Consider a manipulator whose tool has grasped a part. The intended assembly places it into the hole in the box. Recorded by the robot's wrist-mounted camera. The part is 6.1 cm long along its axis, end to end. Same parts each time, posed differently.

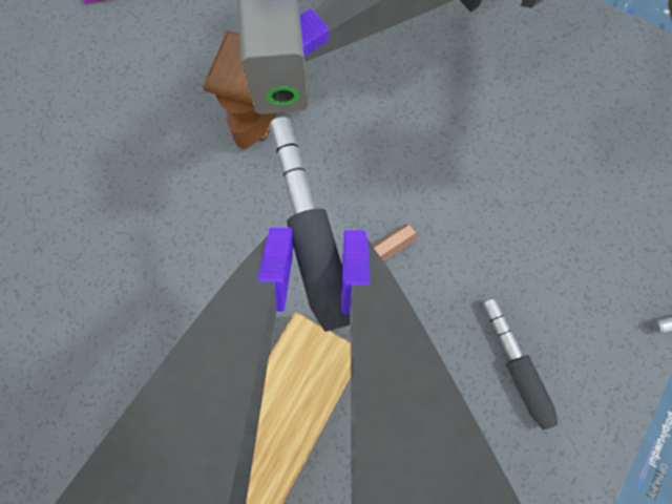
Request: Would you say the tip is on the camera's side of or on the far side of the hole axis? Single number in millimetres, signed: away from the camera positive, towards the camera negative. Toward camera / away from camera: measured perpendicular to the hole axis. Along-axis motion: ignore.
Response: 1.3
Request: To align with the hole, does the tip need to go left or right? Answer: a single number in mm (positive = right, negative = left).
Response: 1.7

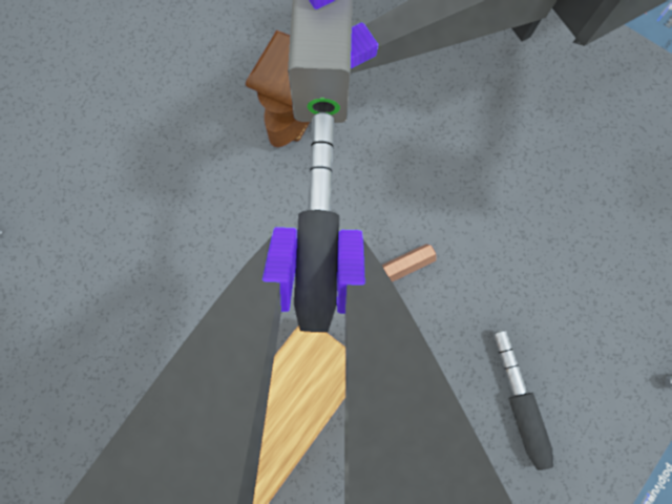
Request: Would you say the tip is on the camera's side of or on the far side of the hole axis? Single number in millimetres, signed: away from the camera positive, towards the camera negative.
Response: 0.0
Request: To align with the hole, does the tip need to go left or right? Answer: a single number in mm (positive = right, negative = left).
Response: 0.0
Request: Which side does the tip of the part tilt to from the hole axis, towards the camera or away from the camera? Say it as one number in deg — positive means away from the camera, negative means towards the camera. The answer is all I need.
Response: 0

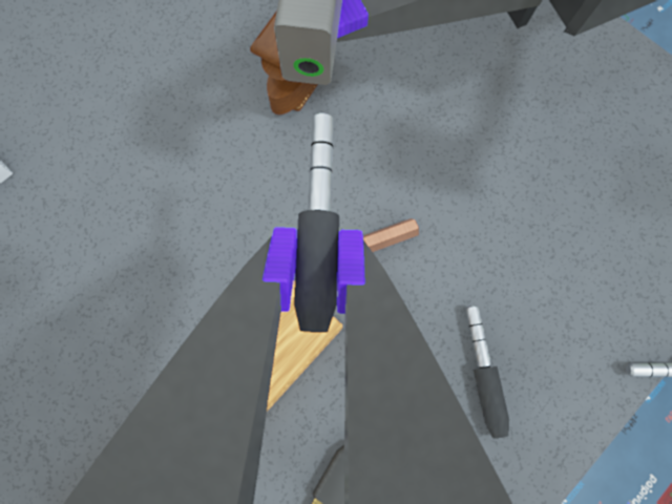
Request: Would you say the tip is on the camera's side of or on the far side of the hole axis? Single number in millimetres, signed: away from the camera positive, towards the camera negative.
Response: -7.9
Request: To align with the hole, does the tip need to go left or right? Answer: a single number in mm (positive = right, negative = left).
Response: -6.4
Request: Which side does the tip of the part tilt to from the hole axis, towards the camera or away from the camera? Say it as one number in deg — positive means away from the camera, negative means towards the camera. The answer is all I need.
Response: 2

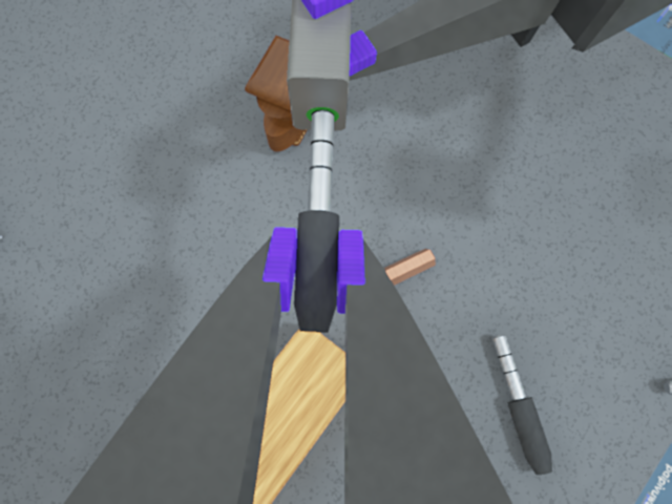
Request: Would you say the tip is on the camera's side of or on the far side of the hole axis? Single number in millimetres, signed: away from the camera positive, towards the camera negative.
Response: -2.5
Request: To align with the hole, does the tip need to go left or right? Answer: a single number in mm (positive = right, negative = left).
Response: -0.1
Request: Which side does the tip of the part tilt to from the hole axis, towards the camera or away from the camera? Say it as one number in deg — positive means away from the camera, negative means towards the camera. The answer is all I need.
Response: -2

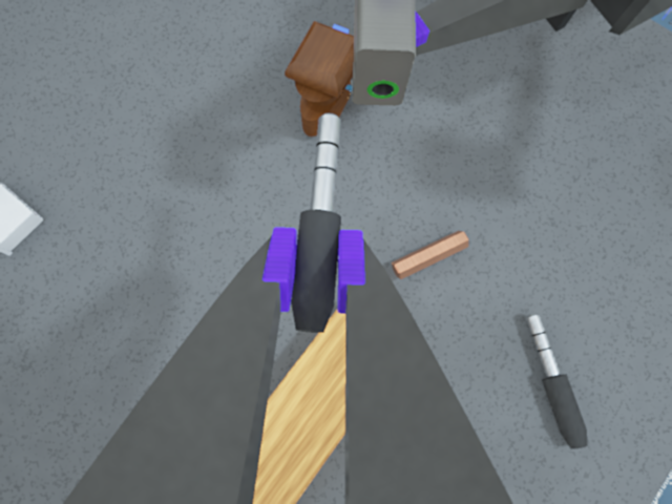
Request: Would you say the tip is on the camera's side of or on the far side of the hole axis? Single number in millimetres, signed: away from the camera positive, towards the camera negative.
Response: -3.9
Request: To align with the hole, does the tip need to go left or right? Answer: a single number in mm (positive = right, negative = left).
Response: 15.3
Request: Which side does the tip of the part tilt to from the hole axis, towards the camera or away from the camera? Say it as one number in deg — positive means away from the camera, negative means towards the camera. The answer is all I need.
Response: 1

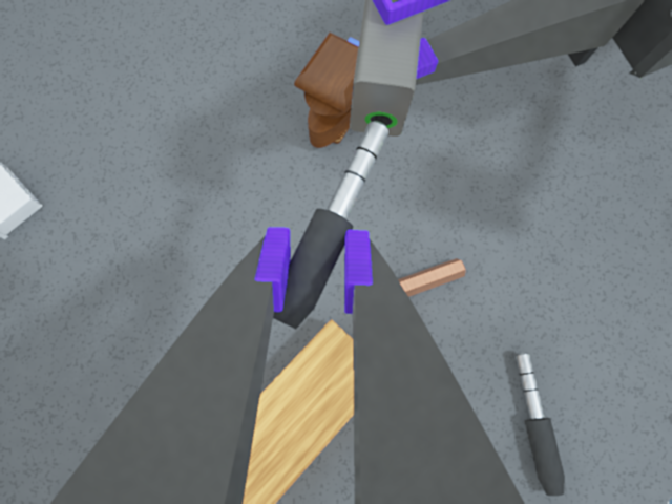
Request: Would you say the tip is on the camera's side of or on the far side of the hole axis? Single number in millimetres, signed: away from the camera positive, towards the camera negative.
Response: -3.3
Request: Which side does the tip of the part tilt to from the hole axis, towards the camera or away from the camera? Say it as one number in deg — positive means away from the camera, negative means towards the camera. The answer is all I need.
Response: -1

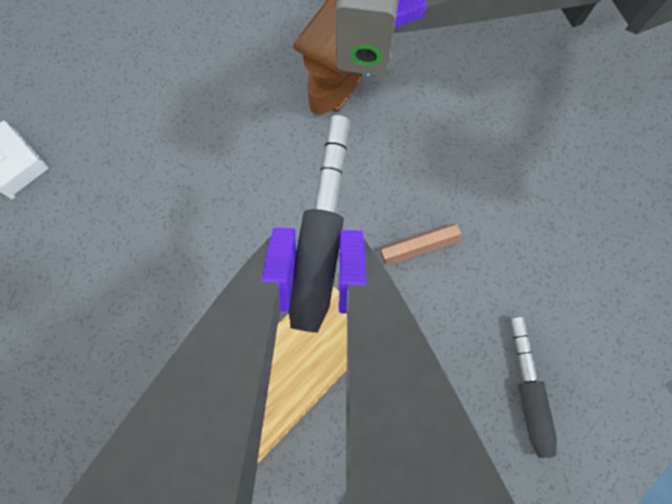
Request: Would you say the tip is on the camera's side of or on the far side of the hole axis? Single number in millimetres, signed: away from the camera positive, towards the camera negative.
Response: 1.3
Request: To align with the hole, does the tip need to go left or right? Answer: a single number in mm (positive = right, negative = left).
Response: 4.3
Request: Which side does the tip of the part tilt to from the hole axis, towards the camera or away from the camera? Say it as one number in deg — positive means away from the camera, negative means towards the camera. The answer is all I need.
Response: 1

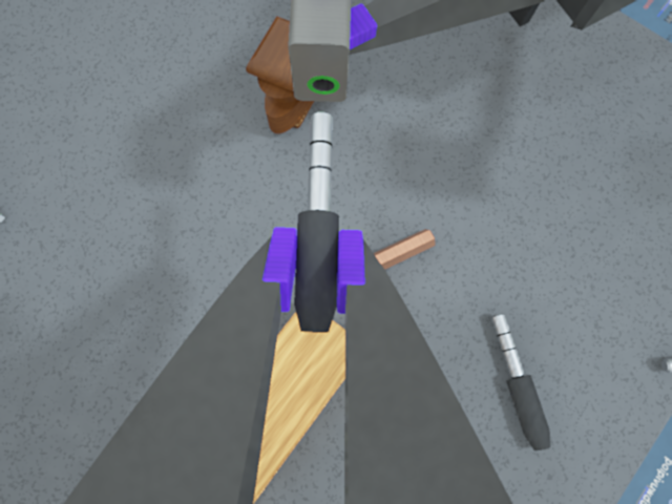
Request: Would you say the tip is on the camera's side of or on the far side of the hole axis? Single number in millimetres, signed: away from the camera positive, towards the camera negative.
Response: -1.2
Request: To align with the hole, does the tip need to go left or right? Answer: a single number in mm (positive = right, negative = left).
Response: 0.1
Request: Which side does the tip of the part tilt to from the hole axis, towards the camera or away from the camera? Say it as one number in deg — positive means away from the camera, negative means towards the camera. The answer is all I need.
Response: -1
